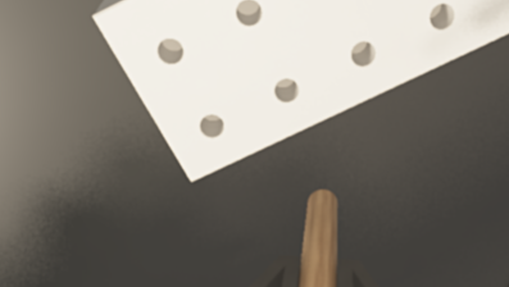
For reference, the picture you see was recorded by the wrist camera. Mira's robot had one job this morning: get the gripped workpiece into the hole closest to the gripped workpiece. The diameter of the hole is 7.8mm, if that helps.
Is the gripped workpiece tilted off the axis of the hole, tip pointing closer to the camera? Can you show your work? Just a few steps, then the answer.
If it were straight, the gripped workpiece would be seen about 27° from end-on
It's seen about 21° from end-on
Its rear end leans 27 - 21 = 6° closer to the camera, so its tip points farther from the camera
So: No

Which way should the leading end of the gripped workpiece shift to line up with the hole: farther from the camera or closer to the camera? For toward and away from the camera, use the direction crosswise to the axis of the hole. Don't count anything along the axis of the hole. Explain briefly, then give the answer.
Tip at (322, 202), hole at (287, 90)
Gap along the axis ≈ 69.1 mm
Pushed straight in, it lands at (296, 108)
Its miss has a component of 19.2 px farther from the camera
Scale that way ≈ 3.05 px/mm
Offset = 19.2 / 3.05 = 6.3 mm
So: Closer
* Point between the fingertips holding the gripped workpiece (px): (318, 268)
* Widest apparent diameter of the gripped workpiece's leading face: 23 px
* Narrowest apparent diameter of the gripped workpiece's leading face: 22 px
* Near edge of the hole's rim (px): (283, 78)
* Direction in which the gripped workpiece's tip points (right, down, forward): [0.04, -0.42, 0.91]
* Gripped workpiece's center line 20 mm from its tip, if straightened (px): (334, 243)
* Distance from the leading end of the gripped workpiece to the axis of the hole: 6.4 mm
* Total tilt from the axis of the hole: 10°
